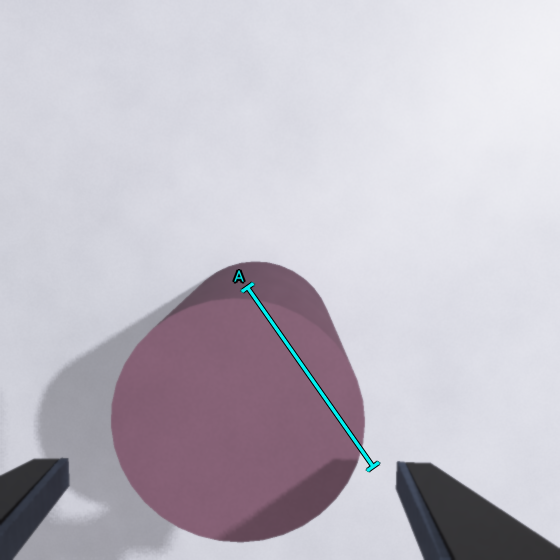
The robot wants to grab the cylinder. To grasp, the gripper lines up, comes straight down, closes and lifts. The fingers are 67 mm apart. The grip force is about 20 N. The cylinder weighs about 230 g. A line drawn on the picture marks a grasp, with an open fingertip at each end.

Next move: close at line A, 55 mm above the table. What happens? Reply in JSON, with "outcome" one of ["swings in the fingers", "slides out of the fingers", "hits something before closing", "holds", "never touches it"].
{"outcome": "hits something before closing"}

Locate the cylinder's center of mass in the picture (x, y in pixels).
[249, 369]
